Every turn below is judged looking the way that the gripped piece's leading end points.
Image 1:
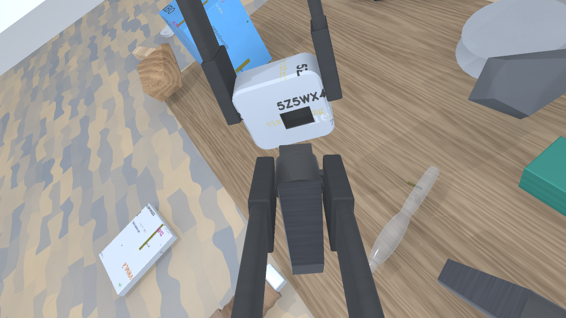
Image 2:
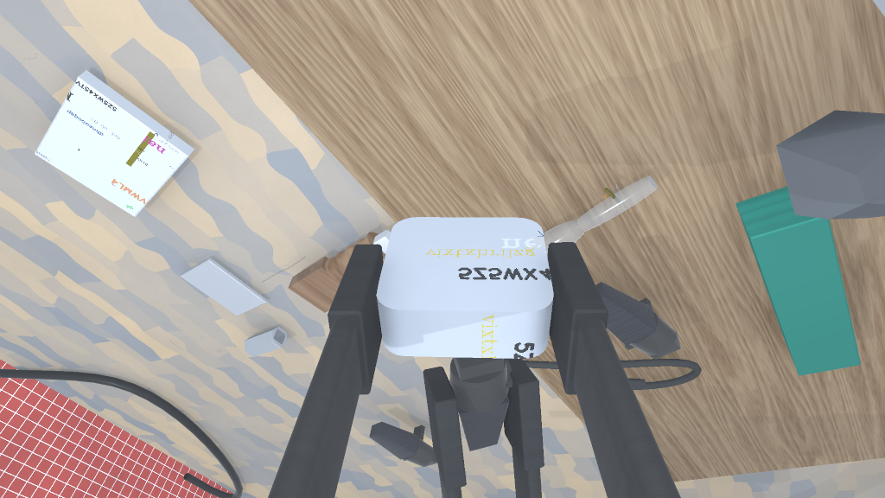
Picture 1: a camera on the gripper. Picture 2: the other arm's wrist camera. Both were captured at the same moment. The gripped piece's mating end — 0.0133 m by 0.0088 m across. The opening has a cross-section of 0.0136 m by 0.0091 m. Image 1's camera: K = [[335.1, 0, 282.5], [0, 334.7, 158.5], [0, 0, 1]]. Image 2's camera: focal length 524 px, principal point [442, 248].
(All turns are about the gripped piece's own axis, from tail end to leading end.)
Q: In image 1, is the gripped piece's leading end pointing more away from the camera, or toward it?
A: away
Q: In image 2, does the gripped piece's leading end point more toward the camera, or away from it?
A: toward
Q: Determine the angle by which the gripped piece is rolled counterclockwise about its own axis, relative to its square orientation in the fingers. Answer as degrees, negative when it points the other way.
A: -0.2
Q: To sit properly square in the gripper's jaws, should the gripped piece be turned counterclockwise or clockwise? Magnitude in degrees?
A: 0.2° counterclockwise
